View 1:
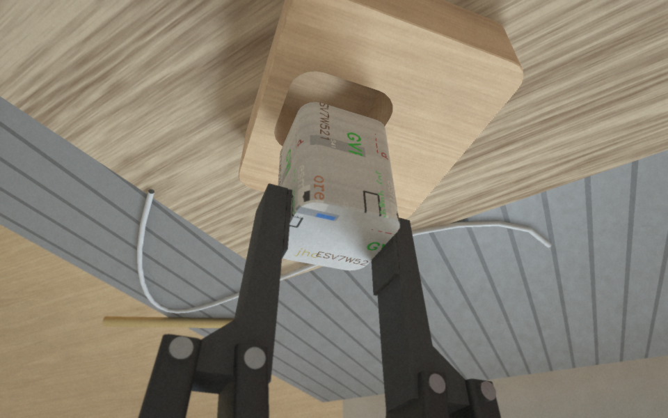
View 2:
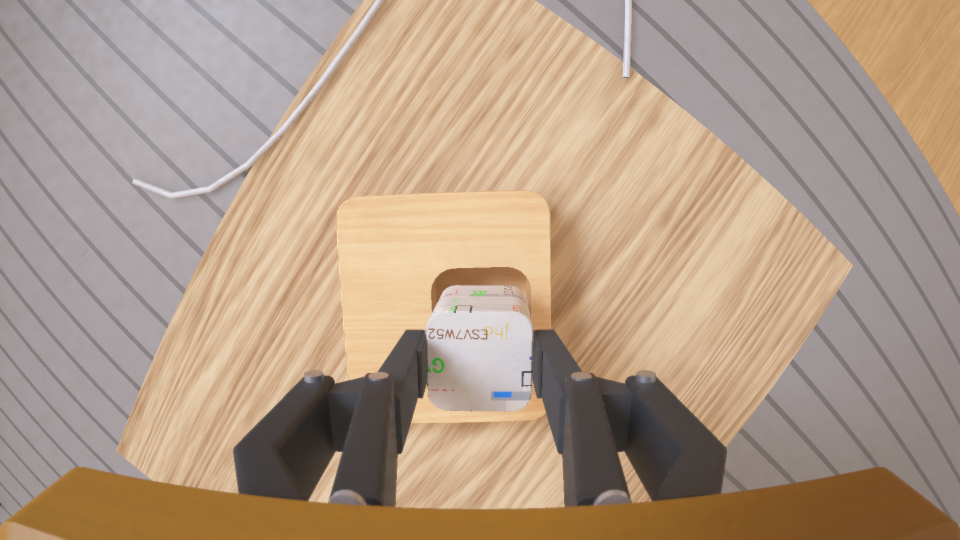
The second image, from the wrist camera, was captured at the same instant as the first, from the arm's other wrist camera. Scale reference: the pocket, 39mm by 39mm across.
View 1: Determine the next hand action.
It's lined up and straight, so guide it straight in.
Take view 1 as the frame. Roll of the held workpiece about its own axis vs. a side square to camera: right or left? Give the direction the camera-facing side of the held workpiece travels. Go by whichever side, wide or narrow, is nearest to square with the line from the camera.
Right
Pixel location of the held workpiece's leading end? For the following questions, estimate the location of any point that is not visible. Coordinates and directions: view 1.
(331, 143)
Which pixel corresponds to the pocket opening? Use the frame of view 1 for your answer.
(331, 122)
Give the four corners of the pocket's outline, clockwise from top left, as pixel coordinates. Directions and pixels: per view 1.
(297, 64), (402, 98), (358, 168), (268, 144)
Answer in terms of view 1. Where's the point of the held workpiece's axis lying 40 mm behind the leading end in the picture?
(335, 236)
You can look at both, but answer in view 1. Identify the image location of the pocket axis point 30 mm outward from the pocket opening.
(331, 182)
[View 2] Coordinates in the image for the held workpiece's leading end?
(483, 327)
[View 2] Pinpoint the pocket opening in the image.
(481, 316)
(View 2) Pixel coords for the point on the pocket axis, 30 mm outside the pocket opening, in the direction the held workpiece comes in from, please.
(481, 337)
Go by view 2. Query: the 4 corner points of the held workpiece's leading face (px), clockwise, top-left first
(441, 286), (525, 286), (524, 366), (442, 365)
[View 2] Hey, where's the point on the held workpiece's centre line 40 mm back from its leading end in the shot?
(479, 361)
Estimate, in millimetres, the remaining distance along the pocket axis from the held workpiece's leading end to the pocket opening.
12 mm
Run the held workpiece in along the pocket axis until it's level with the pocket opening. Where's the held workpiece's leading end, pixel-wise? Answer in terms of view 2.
(483, 319)
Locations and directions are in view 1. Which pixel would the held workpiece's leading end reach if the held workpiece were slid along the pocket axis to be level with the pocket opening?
(331, 120)
